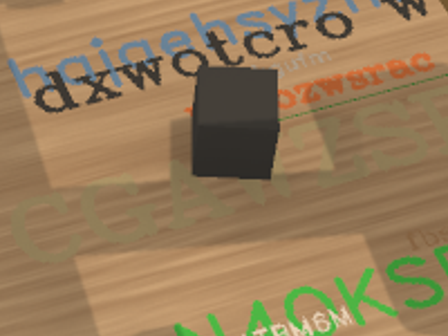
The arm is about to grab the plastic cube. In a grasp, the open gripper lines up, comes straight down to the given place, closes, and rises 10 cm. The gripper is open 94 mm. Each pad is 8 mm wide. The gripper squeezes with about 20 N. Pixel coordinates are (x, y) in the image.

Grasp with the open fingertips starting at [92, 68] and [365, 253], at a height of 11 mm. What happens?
It slips out as the fingers close.
